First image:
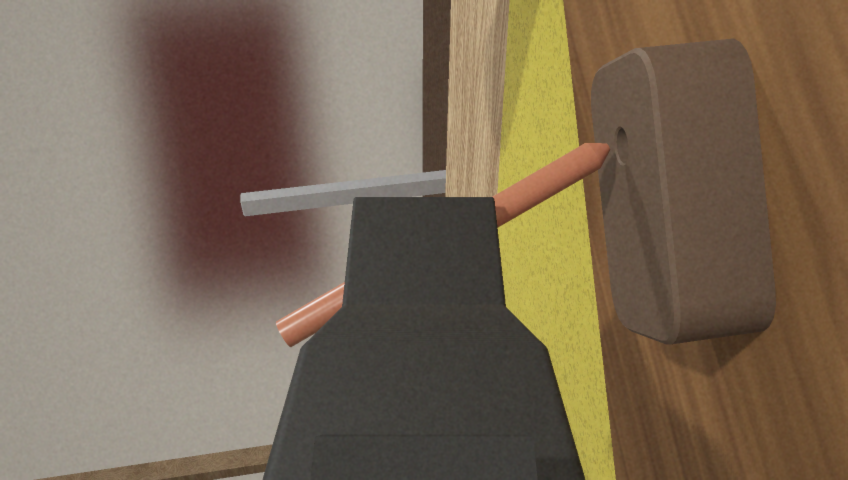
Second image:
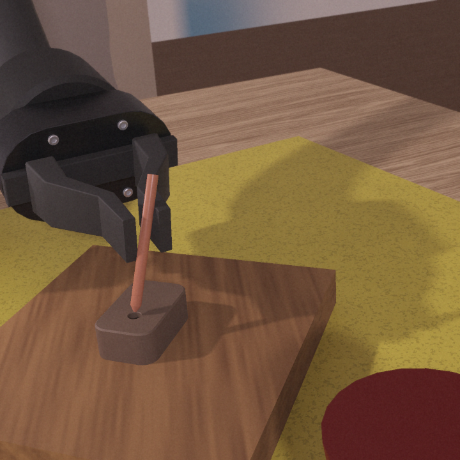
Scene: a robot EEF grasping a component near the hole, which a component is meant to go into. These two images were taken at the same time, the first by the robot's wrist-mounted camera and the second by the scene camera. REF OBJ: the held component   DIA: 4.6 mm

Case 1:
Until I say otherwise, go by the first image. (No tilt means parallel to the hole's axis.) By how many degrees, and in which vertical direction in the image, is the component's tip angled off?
23.4° up
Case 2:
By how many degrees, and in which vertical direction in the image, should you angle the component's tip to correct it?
23.4° down
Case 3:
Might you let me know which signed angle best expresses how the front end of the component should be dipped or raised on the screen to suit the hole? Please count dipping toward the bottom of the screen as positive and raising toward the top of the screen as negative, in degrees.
+23.4°
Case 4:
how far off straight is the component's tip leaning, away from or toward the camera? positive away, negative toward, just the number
-3.4°
